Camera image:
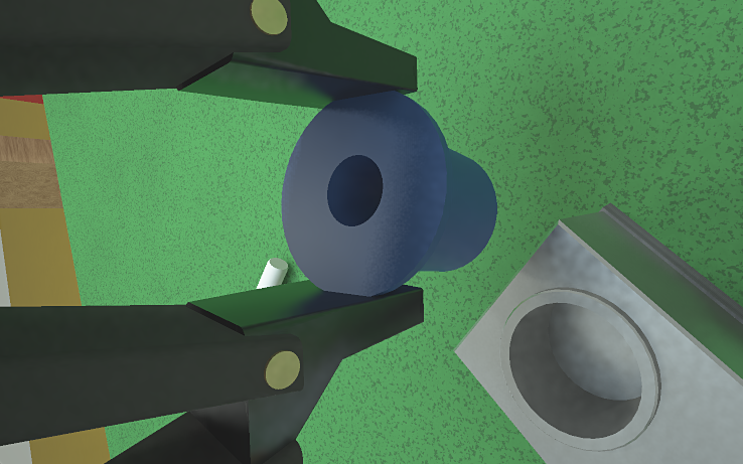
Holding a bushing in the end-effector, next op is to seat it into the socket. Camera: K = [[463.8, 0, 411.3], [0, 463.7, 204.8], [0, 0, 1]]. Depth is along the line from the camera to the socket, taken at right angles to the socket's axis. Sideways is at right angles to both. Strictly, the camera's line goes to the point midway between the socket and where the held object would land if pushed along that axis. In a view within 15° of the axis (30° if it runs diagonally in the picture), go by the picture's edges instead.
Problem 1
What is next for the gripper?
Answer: Swing the bushing's back end 7 degrees toward the bottom of the picture and 11 degrees away from the viewer, pivoting on its leading end. Move the bushing 40.4 mm toward the bottom of the picture and 5.6 mm toward the viewer. Then push it straight in.
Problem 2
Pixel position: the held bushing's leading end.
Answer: (441, 211)
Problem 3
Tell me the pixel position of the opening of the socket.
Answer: (569, 369)
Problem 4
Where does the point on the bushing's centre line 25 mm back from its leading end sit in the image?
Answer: (369, 194)
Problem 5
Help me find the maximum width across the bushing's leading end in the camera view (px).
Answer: 119 px
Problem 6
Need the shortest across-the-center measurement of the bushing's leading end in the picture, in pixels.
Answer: 103 px
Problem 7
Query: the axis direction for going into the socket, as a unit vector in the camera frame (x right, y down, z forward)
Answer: [0.65, -0.05, 0.76]
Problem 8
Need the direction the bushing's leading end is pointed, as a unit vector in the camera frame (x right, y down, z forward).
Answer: [0.55, 0.13, 0.83]
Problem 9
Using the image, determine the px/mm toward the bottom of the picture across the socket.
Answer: 5.1
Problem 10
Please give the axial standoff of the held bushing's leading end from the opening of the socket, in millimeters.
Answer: 14.1 mm
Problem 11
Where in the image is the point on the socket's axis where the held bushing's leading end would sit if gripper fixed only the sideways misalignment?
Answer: (540, 393)
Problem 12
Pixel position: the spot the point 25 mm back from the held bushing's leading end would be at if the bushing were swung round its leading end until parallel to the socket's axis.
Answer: (356, 220)
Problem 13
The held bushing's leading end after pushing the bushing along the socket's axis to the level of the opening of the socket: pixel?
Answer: (476, 207)
